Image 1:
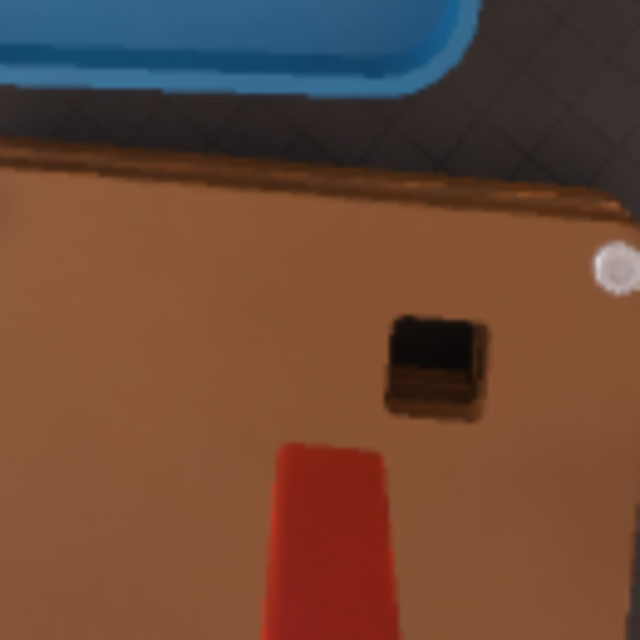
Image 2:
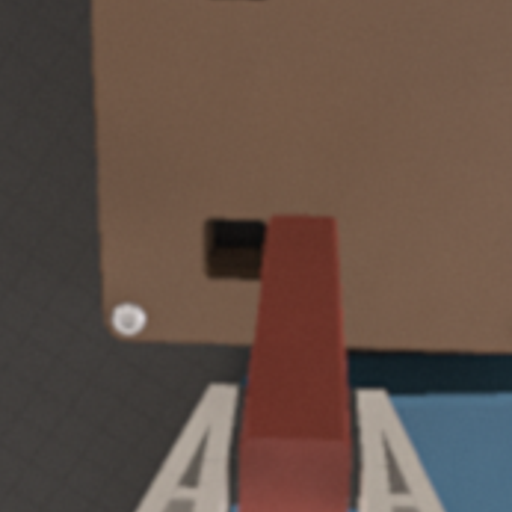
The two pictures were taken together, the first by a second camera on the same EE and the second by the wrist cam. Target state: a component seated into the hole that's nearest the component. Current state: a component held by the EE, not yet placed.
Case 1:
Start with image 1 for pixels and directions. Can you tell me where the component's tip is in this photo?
(327, 500)
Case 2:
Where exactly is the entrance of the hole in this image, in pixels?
(437, 369)
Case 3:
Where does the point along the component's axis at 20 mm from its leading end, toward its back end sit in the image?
(327, 573)
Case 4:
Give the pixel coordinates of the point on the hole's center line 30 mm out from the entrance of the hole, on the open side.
(454, 450)
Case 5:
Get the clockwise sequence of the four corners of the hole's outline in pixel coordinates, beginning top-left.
(392, 314), (492, 323), (483, 423), (383, 414)
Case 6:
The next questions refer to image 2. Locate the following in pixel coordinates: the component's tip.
(302, 248)
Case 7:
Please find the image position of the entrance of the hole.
(235, 249)
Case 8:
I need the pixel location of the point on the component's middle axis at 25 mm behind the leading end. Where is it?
(300, 294)
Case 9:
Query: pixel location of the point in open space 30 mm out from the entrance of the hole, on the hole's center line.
(225, 299)
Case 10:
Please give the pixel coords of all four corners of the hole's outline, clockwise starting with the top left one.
(202, 217), (268, 219), (266, 281), (203, 279)
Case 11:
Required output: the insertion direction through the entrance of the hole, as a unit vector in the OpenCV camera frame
[0.01, -0.39, 0.92]
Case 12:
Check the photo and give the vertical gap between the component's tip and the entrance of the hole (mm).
25
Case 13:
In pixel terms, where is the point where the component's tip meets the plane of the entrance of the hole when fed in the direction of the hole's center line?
(303, 210)
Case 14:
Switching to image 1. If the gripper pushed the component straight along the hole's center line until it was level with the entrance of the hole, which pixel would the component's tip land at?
(327, 426)
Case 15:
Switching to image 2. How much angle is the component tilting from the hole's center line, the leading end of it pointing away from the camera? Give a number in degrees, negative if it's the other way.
0
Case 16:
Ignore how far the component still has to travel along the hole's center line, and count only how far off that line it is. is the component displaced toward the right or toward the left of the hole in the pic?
toward the right
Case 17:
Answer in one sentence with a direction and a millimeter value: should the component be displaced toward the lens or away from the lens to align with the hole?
It should be displaced 10 mm away from the lens.
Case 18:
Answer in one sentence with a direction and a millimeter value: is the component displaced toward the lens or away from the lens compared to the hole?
It is displaced 10 mm toward the lens.
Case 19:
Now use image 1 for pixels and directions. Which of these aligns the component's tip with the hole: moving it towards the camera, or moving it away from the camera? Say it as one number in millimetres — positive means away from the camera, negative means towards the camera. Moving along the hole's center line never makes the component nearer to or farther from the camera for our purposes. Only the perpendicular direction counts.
-6
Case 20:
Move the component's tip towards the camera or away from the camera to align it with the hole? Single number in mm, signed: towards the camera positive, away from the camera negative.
6
